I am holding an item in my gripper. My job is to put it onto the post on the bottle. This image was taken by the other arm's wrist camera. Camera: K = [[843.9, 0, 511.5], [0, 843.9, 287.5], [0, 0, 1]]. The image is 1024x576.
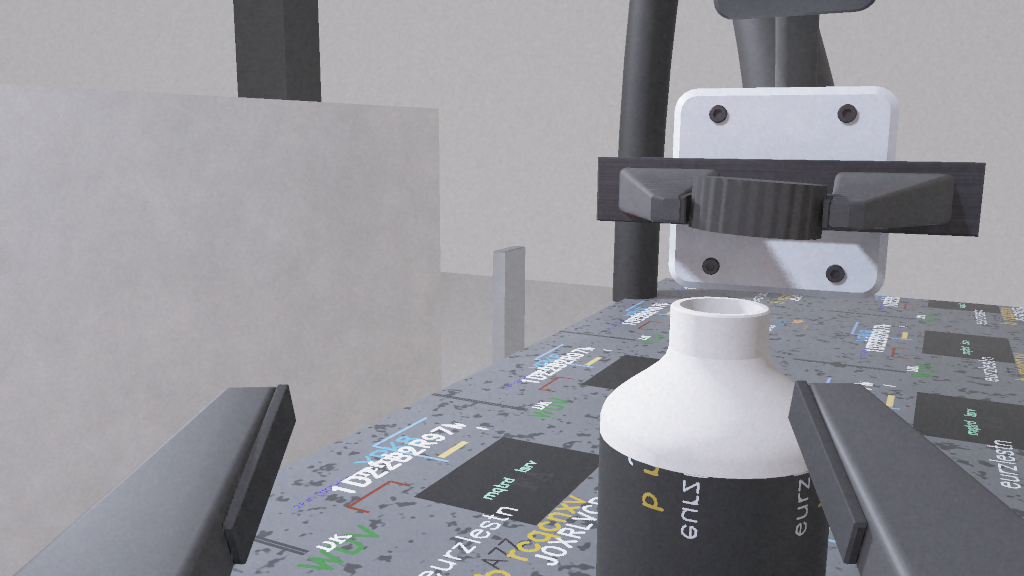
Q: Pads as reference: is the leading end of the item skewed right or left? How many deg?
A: 3° left
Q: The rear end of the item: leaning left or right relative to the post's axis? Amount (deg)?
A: 3° right
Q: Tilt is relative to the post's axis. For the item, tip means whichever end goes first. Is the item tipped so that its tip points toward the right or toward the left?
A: Its tip points toward the left.
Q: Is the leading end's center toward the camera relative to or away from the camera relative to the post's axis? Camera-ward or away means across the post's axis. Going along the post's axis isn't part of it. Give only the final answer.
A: away
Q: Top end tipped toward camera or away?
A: away
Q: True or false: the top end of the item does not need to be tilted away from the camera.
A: True
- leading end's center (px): [753, 231]
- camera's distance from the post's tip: 19.0 cm
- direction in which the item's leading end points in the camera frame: [-0.07, 0.98, 0.16]
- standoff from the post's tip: 16.0 mm
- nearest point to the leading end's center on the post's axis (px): [723, 232]
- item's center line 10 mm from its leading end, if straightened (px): [756, 185]
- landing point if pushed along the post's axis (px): [749, 303]
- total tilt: 4°
